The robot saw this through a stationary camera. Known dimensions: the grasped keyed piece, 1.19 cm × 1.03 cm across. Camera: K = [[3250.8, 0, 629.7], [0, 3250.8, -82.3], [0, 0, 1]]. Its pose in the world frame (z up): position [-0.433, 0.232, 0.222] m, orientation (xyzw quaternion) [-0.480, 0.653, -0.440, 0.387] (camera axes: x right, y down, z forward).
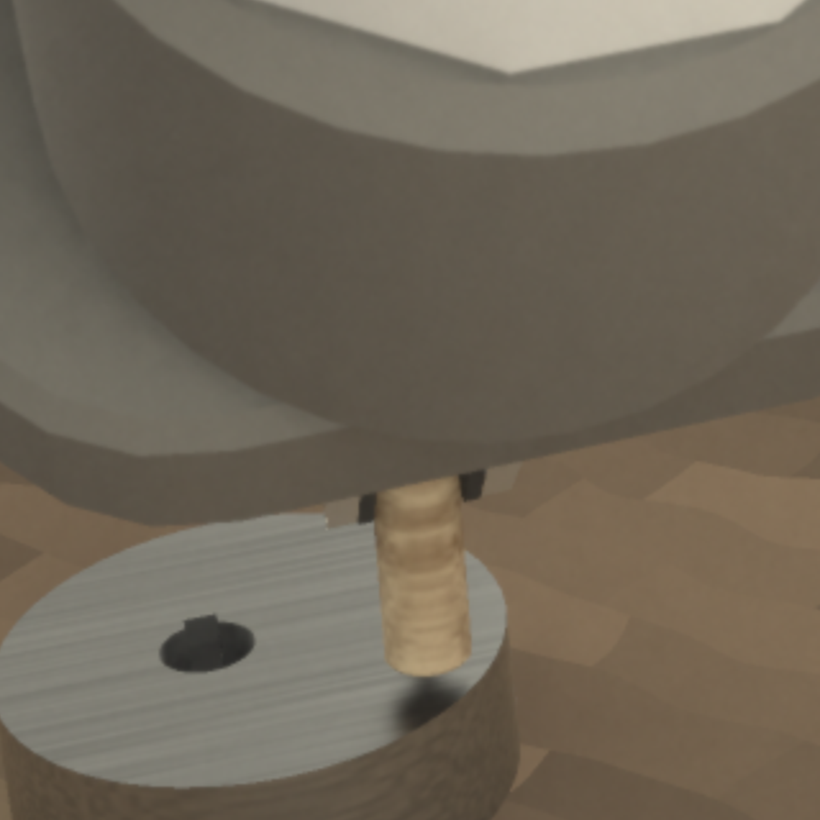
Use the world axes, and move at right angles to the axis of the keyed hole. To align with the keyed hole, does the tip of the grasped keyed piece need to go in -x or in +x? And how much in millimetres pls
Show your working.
Move right ≈ -25.9 mm, along [-0.09, -1.00, 0.00]
Move away from the camera ≈ 16.0 mm, along [1.00, -0.09, 0.00]
x: -25.9 × -0.09 + 16.0 × 1.0 = 18.3 mm
Answer: +x, 18.3 mm
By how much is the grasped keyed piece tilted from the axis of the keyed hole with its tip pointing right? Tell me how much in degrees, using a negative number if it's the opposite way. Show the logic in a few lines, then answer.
Tip at (428, 659)
20 mm back along its center line: (416, 500)
If it were straight, that would be at (411, 508)
The difference has a component of 6.6 px right
At about 8.64 px/mm, that's 6.6 / 8.64 = 0.8 mm
Its upper end leans asin(0.8 / 20) = 2° that way, so its tip points left
Answer: -2
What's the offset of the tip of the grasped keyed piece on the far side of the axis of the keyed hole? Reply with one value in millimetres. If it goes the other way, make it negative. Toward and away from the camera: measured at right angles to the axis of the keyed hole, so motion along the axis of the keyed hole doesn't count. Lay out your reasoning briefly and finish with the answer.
Tip at (428, 659), keyed hole at (207, 646)
Gap along the axis ≈ 3.1 mm
Pushed straight in, it lands at (431, 682)
Its miss has a component of 69.3 px towards the camera
Scale that way ≈ 4.32 px/mm
Offset = 69.3 / 4.32 = 16.0 mm
Answer: -16.0
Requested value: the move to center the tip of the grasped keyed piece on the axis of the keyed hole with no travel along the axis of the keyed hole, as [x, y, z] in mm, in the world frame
[18.2, 24.5, 0.0]
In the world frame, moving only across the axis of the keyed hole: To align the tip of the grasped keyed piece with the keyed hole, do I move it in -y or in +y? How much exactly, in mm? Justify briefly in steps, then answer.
Move right ≈ -25.9 mm, along [-0.09, -1.00, 0.00]
Move away from the camera ≈ 16.0 mm, along [1.00, -0.09, 0.00]
y: -25.9 × -1.0 + 16.0 × -0.09 = 24.5 mm
Answer: +y, 24.5 mm
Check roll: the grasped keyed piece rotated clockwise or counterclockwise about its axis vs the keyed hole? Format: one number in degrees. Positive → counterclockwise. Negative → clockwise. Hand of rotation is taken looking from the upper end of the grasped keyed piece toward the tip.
-1
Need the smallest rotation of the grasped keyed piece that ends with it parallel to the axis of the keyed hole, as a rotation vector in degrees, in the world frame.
[-3, -5, 0]
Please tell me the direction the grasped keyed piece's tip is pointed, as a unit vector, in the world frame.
[-0.09, 0.05, -1.00]
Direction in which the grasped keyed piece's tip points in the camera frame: [0.06, 0.97, 0.22]
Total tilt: 6°
